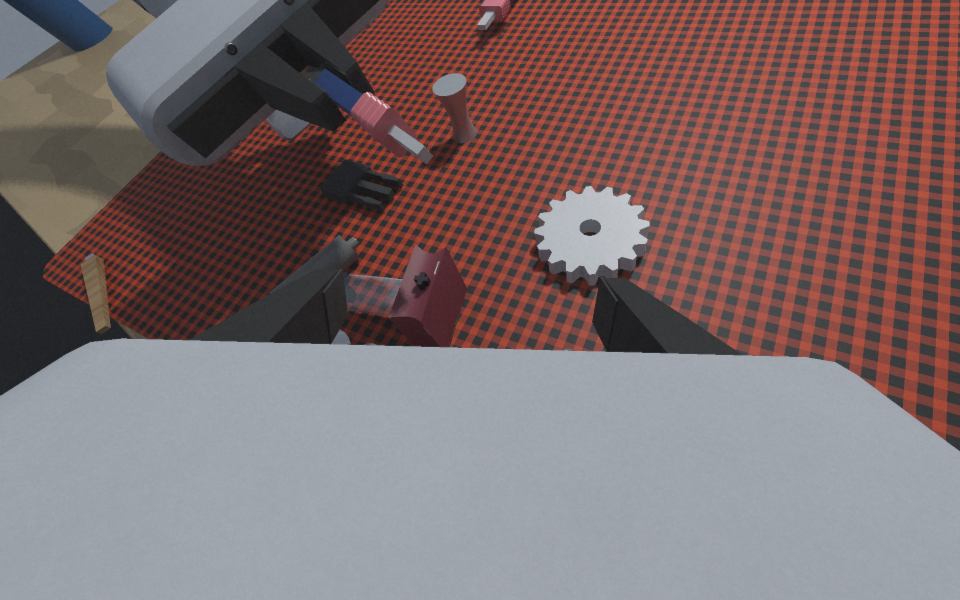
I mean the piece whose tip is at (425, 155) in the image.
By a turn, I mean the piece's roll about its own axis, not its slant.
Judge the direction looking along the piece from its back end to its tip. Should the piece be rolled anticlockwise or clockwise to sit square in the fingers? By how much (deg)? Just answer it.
Anticlockwise, 10°

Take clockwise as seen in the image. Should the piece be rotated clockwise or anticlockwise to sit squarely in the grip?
Clockwise

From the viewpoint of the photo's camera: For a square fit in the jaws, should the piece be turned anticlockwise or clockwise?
Clockwise
